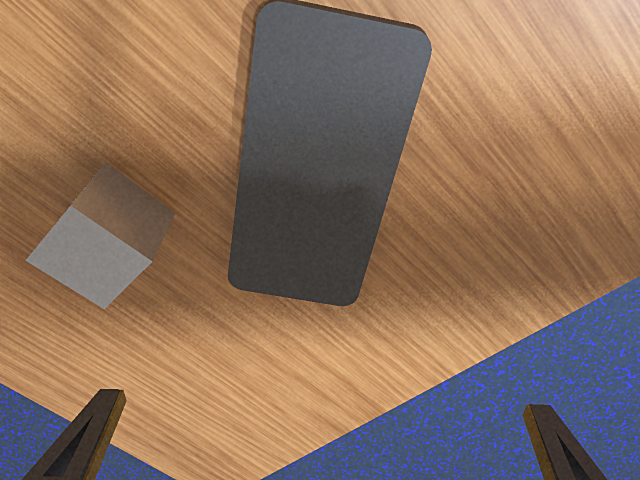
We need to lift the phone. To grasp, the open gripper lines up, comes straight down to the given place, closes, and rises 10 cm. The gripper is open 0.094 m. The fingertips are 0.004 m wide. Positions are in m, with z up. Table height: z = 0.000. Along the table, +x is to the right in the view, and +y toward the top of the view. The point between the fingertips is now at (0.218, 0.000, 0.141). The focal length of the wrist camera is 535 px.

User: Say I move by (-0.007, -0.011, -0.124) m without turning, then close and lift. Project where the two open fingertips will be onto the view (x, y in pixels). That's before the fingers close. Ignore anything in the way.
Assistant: (207, 182) and (421, 189)

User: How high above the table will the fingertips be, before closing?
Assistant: 0.017 m

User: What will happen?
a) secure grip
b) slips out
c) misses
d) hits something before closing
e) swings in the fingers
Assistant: c
